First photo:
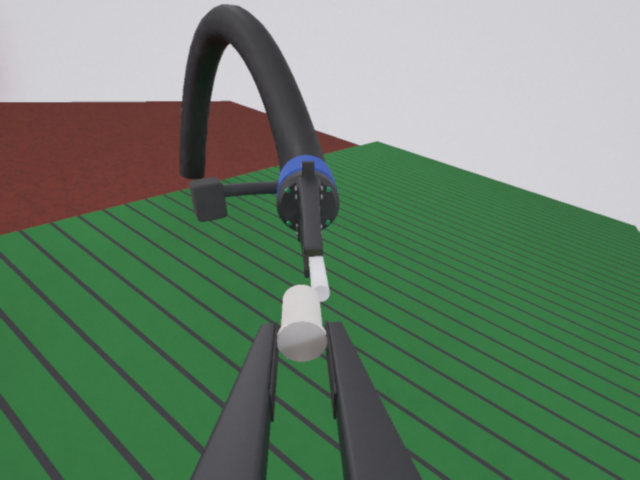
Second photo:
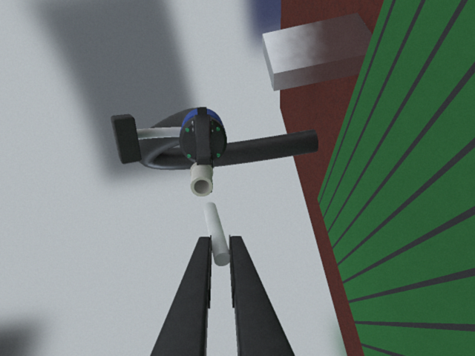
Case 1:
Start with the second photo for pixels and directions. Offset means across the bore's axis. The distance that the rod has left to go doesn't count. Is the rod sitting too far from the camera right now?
Yes

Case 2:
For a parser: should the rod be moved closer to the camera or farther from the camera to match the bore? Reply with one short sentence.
It should be moved closer to the camera.

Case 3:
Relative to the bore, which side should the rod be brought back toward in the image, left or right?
Left

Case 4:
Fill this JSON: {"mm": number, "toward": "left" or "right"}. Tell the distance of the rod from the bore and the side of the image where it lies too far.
{"mm": 5.7, "toward": "right"}

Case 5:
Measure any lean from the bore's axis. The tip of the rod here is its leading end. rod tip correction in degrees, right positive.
5
